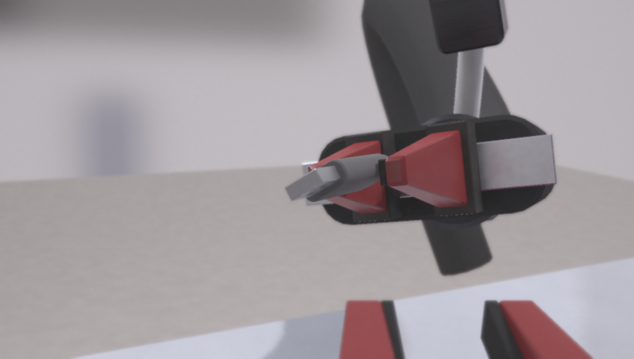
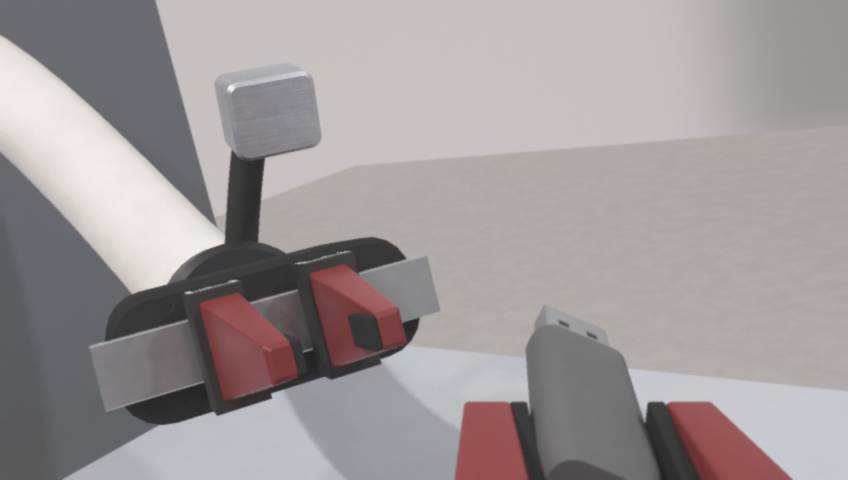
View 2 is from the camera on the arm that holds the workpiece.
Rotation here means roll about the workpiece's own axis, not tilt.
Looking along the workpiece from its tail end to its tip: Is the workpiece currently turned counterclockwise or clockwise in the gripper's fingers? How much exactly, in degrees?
23° clockwise
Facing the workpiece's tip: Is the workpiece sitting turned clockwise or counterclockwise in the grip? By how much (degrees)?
23° counterclockwise
